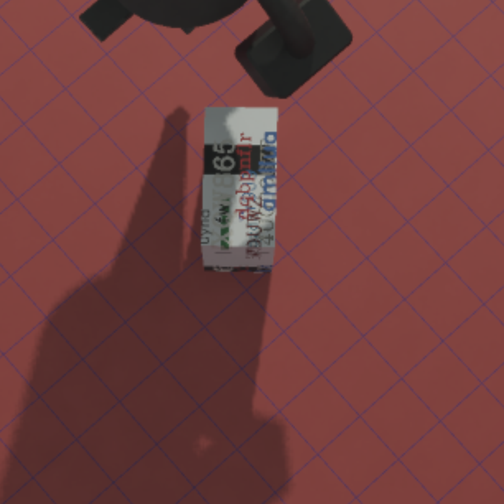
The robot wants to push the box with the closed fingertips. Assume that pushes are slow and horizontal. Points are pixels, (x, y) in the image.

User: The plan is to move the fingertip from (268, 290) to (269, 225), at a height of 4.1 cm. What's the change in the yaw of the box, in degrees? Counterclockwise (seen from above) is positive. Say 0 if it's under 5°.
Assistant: 18
